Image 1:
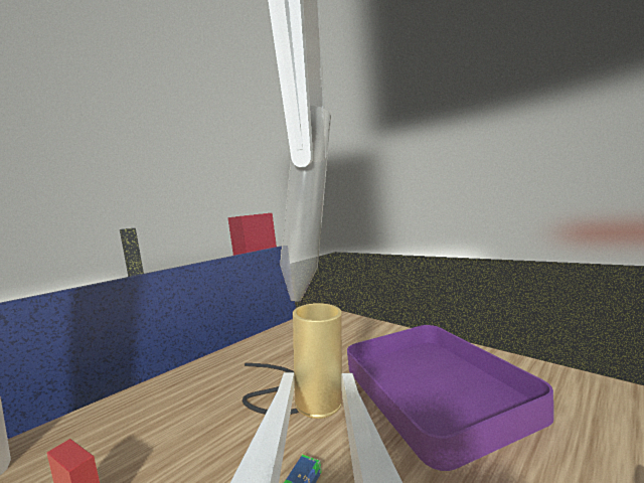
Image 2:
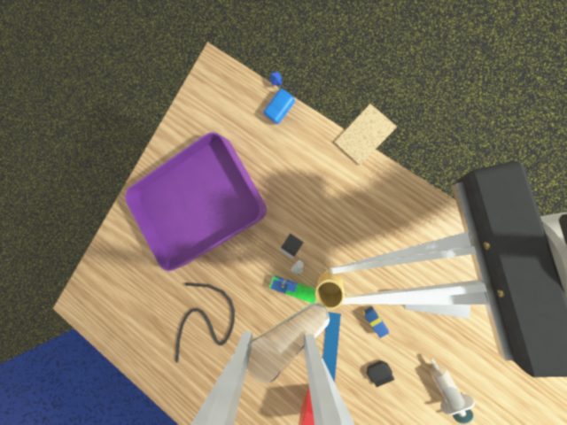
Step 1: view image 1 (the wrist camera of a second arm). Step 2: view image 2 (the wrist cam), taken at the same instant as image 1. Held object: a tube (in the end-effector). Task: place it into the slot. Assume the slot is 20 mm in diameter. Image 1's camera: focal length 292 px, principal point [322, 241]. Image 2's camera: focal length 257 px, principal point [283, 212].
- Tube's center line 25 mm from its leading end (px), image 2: [313, 319]
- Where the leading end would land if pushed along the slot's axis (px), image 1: [295, 306]
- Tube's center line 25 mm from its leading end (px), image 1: [300, 250]
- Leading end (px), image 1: [295, 300]
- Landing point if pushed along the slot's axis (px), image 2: [323, 309]
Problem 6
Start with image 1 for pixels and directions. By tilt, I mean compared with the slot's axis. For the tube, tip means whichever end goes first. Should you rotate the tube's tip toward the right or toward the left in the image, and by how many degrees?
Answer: Toward the right, 6°
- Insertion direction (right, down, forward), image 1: [0.01, 0.99, 0.13]
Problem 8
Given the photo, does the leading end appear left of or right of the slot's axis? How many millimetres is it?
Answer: 10.3 mm left
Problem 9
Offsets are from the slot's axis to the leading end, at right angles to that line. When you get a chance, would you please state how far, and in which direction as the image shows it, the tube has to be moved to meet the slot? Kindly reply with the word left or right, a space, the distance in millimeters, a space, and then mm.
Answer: right 10.3 mm
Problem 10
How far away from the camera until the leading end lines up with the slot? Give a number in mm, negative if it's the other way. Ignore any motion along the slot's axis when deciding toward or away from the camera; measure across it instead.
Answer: -7.9
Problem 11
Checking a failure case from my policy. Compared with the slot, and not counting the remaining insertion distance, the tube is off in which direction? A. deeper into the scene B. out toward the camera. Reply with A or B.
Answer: A
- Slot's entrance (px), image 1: [317, 311]
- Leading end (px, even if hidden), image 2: [323, 310]
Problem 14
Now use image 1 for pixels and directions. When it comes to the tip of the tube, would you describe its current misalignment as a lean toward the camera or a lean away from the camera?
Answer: Toward
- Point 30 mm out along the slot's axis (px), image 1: [316, 248]
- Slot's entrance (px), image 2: [329, 294]
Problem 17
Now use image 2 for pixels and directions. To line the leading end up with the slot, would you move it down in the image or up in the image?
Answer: Up
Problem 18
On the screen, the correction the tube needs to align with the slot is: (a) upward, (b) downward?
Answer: (a) upward
